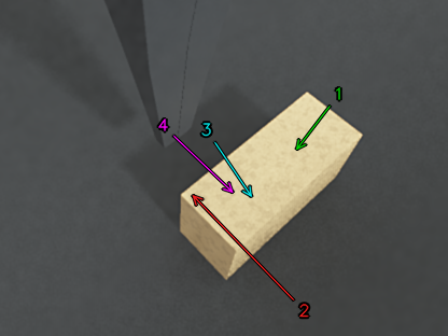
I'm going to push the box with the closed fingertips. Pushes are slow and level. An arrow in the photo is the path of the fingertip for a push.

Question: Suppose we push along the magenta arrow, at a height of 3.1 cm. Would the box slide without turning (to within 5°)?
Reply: No
